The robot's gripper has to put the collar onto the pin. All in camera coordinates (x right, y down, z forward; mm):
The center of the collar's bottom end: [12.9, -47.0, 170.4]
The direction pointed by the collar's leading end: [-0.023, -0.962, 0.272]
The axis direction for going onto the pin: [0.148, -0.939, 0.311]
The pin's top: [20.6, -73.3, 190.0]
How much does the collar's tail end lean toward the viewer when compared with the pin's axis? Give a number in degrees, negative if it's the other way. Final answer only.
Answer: -3
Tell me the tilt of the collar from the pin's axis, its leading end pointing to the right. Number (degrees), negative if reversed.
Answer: -10
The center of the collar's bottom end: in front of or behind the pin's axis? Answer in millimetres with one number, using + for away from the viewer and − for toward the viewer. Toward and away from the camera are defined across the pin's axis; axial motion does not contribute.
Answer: -10
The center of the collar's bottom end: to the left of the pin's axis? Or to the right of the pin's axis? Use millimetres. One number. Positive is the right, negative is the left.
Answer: -3
